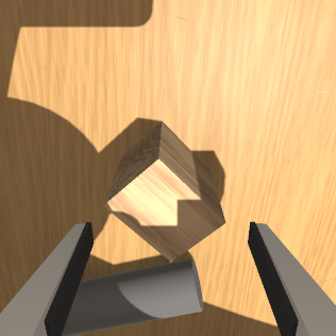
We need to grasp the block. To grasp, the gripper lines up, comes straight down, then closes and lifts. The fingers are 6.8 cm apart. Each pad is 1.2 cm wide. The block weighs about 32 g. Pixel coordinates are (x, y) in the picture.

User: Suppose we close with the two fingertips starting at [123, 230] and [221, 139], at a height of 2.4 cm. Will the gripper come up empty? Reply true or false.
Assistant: false
